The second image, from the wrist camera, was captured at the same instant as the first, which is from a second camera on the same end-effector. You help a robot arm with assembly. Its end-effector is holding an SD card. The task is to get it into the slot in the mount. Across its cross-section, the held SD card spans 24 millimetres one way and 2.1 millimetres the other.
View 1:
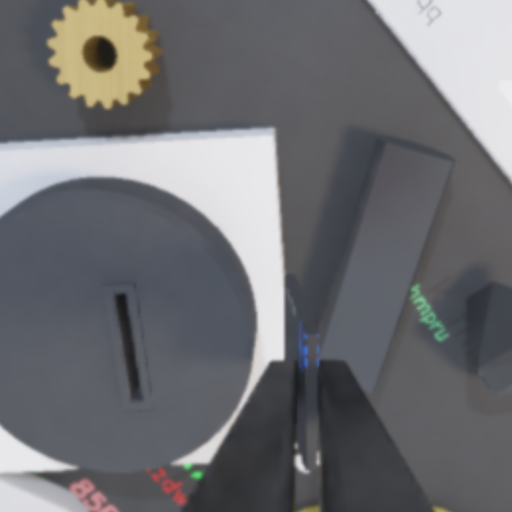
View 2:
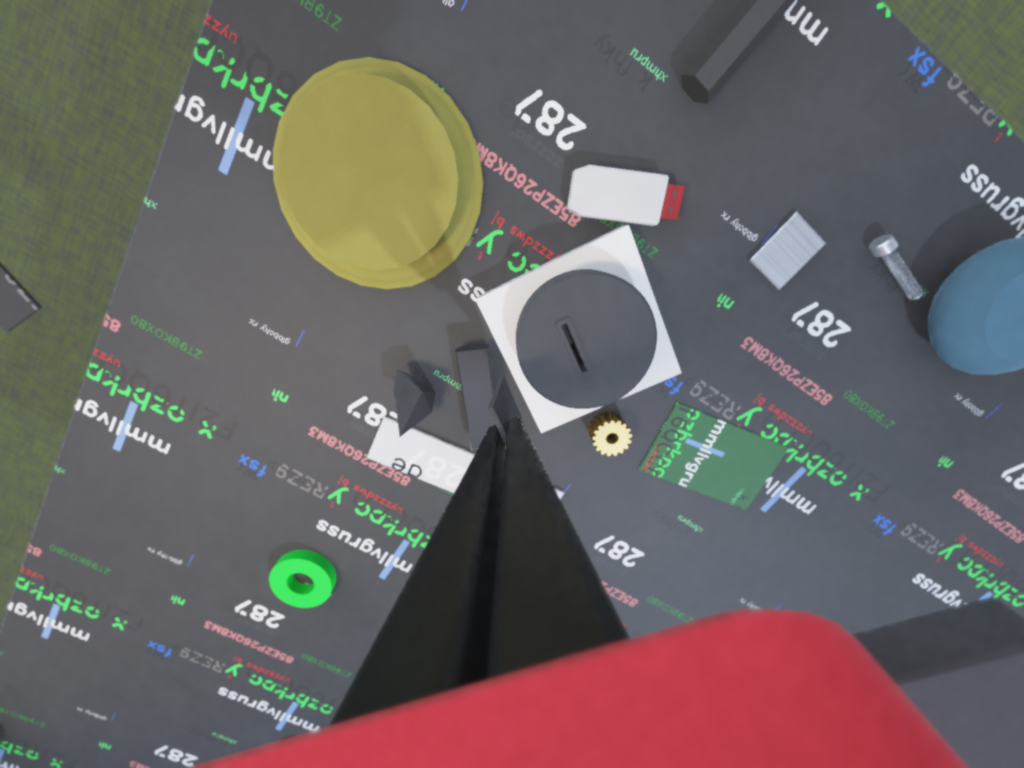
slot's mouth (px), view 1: (128, 349)
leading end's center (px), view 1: (289, 333)
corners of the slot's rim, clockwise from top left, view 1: (113, 294), (125, 294), (142, 401), (131, 401)
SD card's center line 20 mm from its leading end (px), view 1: (302, 375)
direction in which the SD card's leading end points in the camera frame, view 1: [-0.13, -0.42, 0.90]
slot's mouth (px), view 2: (574, 348)
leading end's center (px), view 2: (512, 399)
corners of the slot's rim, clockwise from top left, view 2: (561, 325), (566, 323), (587, 370), (582, 372)
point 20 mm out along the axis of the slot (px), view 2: (582, 360)
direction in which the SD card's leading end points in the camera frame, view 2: [0.12, -0.38, 0.92]
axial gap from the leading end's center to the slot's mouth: 11.4 mm
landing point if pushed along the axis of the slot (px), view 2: (511, 391)
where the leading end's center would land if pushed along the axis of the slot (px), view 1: (290, 313)
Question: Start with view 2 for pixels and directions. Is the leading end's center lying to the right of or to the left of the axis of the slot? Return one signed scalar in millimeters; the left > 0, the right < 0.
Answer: 33.0
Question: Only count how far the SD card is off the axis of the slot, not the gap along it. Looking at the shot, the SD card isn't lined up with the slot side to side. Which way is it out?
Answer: Left
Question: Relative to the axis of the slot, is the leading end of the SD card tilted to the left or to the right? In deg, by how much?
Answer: right, 7.5 deg
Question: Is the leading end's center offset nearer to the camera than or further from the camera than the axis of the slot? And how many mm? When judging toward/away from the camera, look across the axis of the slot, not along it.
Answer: further, 11.5 mm
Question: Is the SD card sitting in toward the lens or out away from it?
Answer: out
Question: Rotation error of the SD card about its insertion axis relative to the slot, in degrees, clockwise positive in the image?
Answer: +3.6
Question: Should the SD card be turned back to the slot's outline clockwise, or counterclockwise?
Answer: counterclockwise
